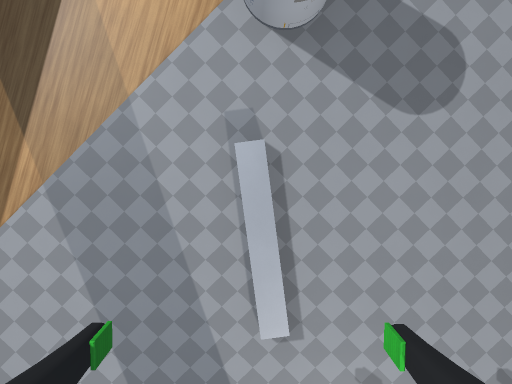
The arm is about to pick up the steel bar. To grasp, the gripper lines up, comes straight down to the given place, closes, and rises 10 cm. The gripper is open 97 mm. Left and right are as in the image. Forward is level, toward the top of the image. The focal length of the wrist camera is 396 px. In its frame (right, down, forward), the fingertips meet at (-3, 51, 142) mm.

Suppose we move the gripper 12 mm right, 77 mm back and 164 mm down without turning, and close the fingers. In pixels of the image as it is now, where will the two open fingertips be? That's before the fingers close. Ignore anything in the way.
(203, 337) and (326, 338)

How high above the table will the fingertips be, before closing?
7 mm

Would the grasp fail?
Yes

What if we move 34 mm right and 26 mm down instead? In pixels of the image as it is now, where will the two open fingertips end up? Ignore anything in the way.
(215, 306) and (442, 307)

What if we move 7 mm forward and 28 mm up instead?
(78, 351) and (416, 352)
